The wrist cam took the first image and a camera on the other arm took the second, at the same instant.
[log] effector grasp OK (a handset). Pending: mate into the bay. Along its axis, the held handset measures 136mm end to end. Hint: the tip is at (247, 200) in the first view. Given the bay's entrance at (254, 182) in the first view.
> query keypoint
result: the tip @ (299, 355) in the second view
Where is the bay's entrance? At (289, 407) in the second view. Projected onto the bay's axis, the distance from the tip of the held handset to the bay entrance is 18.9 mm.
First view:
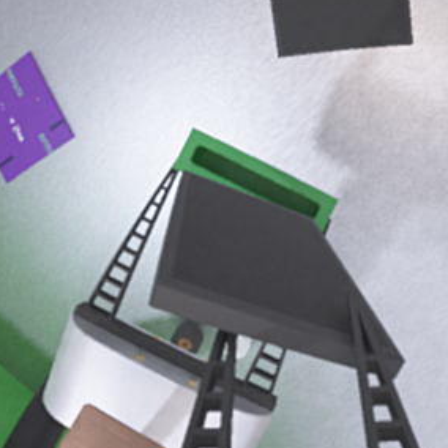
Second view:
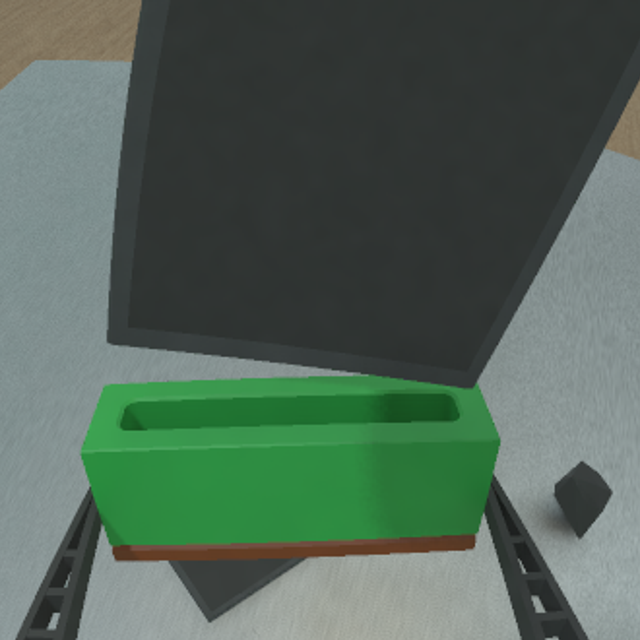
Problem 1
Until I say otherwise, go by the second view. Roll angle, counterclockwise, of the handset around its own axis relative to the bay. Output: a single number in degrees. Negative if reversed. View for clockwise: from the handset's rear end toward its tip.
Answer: 4

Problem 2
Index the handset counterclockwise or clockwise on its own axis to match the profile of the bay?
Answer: clockwise

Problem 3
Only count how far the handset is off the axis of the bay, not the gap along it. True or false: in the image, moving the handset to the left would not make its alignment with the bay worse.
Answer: True

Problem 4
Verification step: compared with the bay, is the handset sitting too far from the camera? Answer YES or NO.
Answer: NO

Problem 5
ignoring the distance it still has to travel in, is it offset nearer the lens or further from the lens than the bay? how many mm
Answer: nearer the lens, 9 mm

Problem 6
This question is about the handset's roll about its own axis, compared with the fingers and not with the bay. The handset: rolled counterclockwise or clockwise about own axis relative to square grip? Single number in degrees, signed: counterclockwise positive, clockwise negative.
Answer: -26

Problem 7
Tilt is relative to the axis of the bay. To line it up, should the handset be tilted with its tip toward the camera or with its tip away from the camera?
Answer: Tilt it 8° with its tip toward the camera.

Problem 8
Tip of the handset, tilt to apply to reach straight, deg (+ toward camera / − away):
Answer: 8°

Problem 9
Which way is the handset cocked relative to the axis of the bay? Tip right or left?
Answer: left
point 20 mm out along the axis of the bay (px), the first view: (251, 181)
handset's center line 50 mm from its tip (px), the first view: (256, 231)
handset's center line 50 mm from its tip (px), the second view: (382, 101)
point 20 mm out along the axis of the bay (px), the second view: (287, 326)
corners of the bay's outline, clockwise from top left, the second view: (126, 399), (452, 390), (462, 419), (117, 429)
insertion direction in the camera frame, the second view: [-0.02, 0.75, 0.67]
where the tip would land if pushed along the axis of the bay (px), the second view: (300, 434)
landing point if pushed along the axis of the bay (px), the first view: (250, 200)
